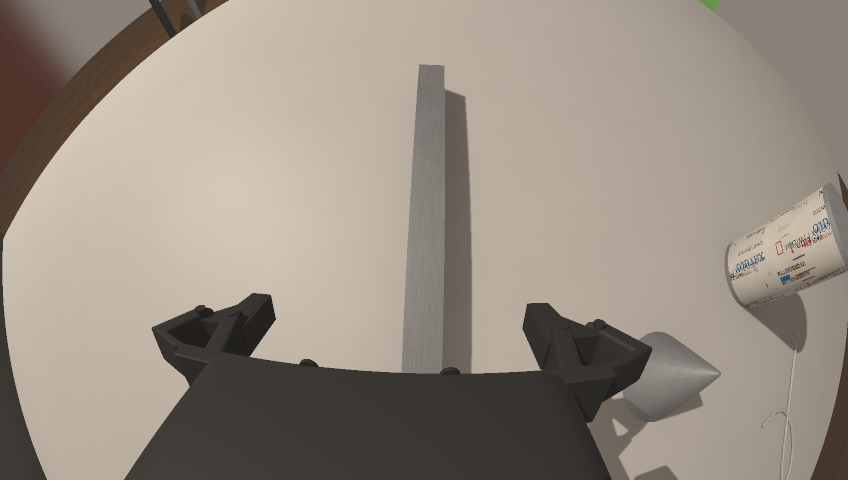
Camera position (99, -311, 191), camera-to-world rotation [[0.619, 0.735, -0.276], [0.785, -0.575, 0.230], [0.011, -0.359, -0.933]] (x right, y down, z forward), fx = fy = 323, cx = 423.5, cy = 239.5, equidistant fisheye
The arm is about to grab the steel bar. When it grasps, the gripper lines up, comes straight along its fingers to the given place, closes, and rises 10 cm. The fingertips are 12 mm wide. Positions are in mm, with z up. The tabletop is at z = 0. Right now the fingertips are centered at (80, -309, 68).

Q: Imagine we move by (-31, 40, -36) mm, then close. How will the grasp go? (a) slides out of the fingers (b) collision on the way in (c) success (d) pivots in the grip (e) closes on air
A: e

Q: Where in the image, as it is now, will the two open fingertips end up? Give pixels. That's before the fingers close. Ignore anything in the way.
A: (333, 229) and (517, 234)

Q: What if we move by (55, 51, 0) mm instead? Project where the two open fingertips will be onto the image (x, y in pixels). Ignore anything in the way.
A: (456, 342) and (666, 328)
